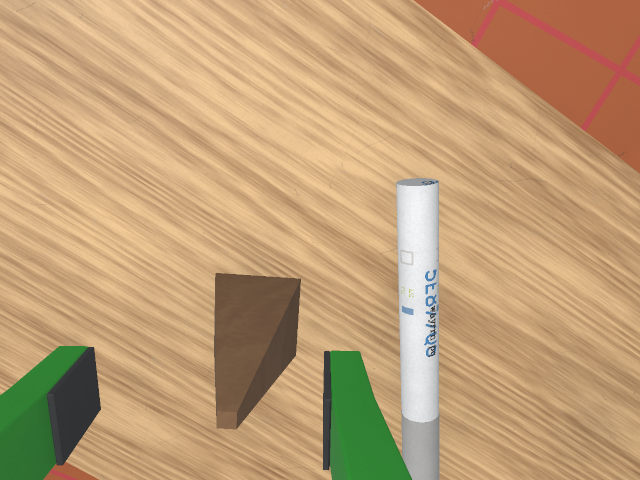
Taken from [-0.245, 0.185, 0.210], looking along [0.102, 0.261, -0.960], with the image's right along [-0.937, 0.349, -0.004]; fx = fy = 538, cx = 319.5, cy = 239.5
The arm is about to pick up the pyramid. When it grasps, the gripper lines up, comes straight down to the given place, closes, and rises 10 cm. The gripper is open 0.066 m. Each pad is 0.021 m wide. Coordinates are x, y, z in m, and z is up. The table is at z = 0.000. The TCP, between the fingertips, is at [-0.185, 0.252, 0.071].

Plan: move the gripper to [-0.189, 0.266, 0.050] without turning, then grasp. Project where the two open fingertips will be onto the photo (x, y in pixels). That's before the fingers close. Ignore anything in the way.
[152, 377] and [349, 381]

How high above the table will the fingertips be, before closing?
0.050 m

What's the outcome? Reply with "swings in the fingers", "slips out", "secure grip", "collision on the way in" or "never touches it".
secure grip
